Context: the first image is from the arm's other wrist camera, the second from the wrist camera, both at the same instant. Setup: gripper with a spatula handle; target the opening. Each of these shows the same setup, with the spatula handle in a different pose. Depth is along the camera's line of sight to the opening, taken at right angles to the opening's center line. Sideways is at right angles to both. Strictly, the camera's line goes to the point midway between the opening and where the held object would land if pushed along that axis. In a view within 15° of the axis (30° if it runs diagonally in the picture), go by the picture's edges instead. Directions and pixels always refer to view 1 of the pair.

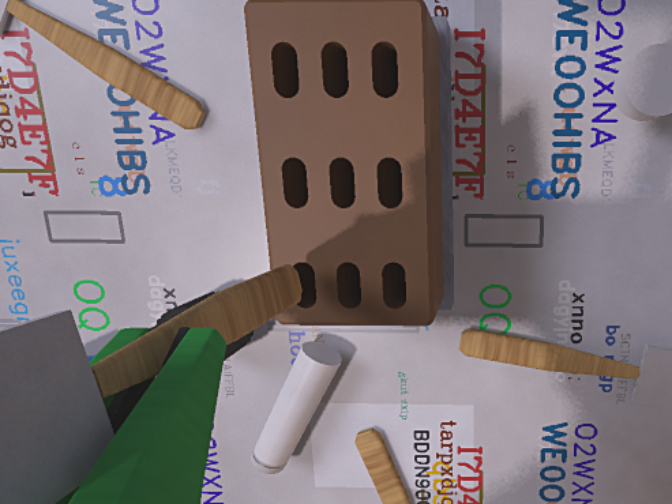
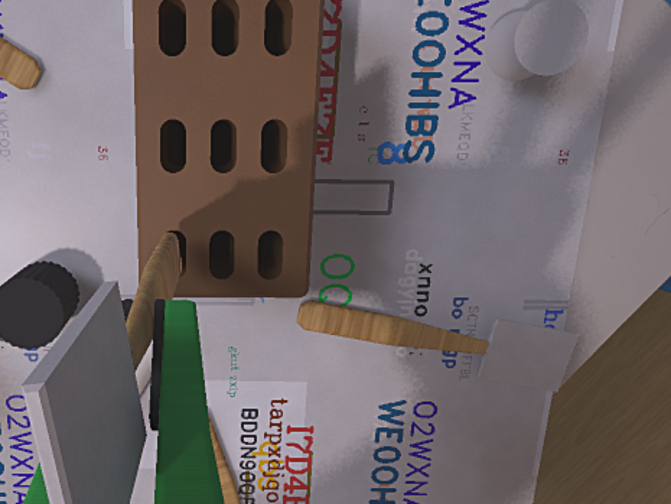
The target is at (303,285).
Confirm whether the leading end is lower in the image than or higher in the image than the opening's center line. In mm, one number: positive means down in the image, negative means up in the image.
-2.8
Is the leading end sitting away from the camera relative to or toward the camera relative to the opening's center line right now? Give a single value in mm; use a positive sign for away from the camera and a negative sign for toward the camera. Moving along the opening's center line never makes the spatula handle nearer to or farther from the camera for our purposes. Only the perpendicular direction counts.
-1.7
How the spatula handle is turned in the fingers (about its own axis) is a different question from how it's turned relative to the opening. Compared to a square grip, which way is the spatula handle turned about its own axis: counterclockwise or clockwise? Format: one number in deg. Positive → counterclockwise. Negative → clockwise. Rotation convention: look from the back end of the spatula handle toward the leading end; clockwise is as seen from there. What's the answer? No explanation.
+9

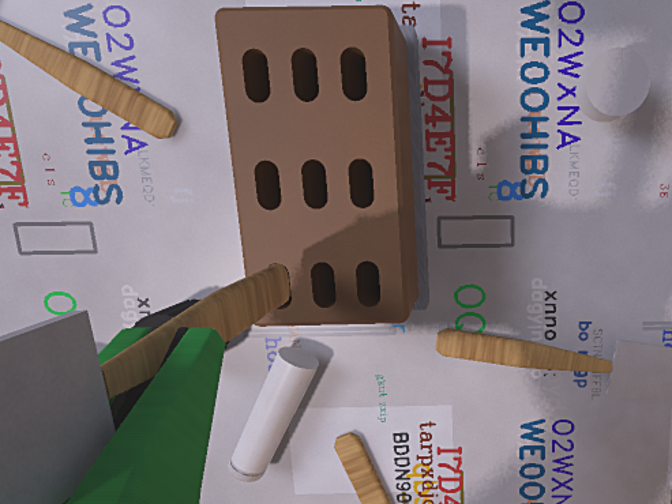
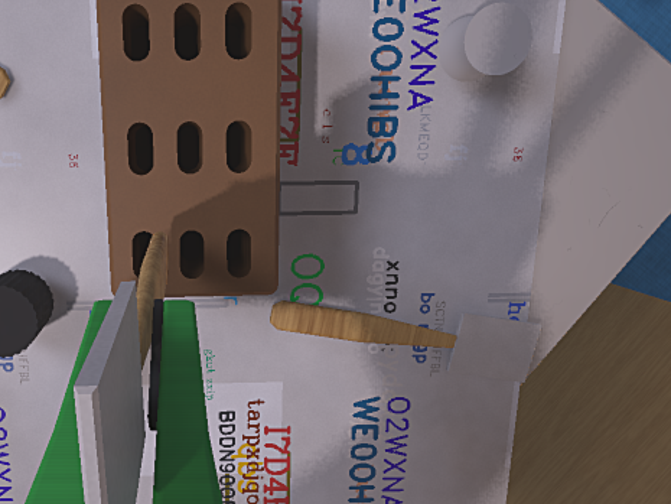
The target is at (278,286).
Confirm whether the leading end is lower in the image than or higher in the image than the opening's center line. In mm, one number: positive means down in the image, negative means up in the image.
-0.8
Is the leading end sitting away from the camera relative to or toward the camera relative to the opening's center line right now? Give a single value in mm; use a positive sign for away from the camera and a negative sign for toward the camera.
-7.6
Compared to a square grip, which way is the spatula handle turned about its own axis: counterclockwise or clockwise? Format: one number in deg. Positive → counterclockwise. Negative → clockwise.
+2

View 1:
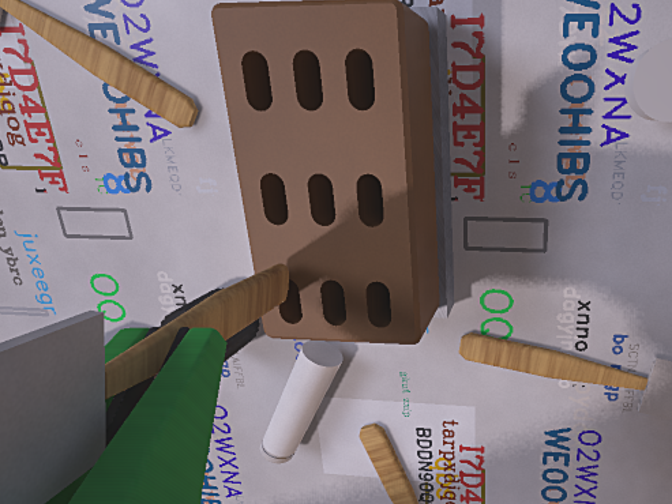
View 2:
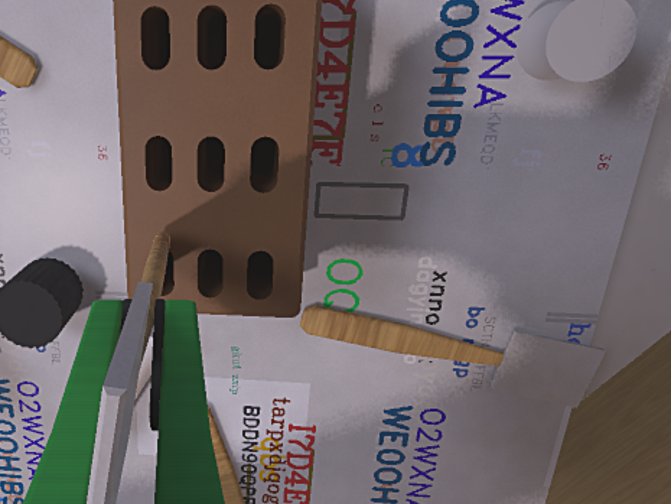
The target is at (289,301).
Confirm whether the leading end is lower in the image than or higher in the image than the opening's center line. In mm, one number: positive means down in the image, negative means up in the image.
-7.2
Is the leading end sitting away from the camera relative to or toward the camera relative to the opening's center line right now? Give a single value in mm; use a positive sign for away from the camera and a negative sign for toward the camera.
-5.3
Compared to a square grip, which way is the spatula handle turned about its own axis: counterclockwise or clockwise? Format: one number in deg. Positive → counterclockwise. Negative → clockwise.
-9

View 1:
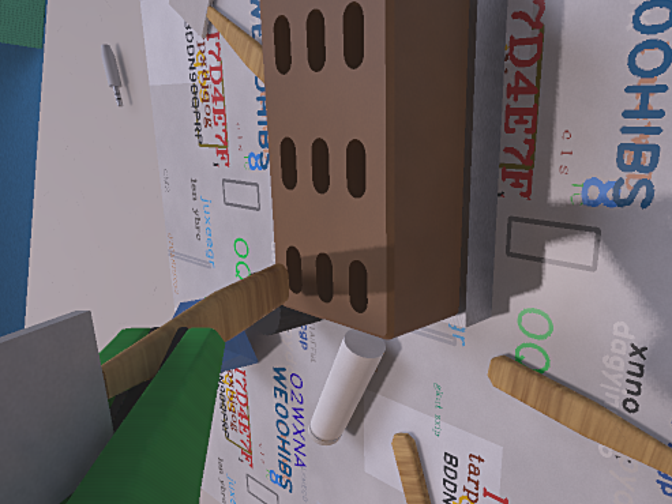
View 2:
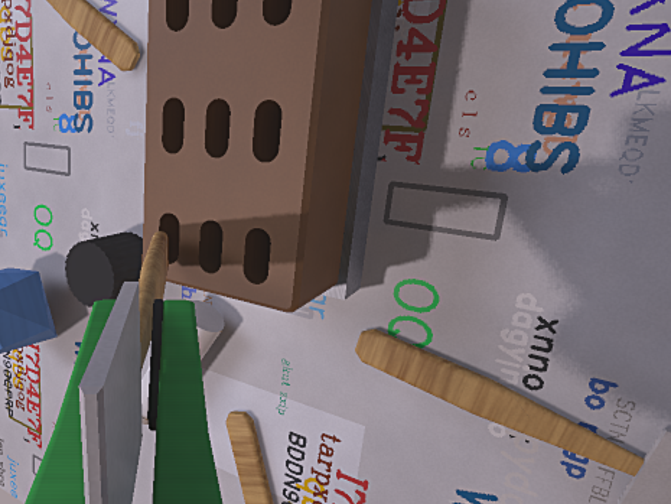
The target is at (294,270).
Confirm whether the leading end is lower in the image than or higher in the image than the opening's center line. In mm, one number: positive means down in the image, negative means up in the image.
+3.2
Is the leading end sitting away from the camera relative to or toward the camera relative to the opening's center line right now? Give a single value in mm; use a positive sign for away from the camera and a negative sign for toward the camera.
+1.0
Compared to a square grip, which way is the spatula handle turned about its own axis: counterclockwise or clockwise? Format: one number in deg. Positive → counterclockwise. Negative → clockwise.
0

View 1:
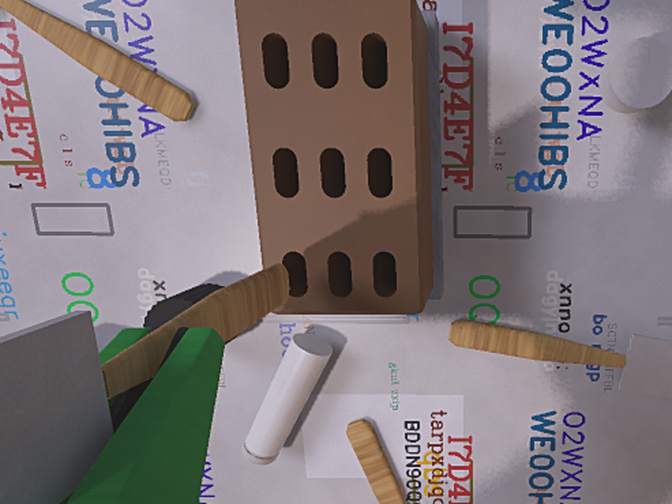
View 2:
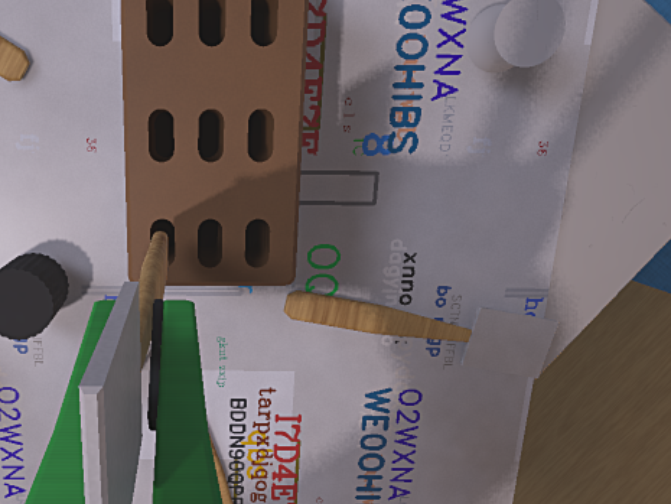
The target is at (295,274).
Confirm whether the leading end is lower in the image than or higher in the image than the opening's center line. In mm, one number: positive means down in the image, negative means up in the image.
0.0
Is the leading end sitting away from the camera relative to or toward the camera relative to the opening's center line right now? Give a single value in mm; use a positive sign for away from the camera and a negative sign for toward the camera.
0.0
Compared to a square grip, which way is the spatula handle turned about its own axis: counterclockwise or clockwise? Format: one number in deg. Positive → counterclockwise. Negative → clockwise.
0
